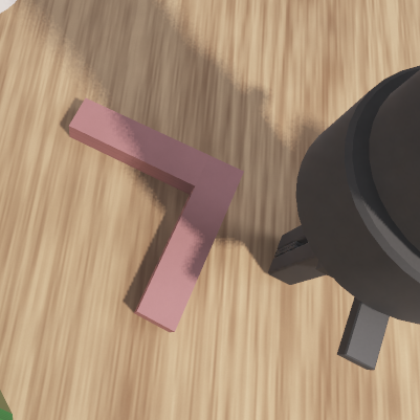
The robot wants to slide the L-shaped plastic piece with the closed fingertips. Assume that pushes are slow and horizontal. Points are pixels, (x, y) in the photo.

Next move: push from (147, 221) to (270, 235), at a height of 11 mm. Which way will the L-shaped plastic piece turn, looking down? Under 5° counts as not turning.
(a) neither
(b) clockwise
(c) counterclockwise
c
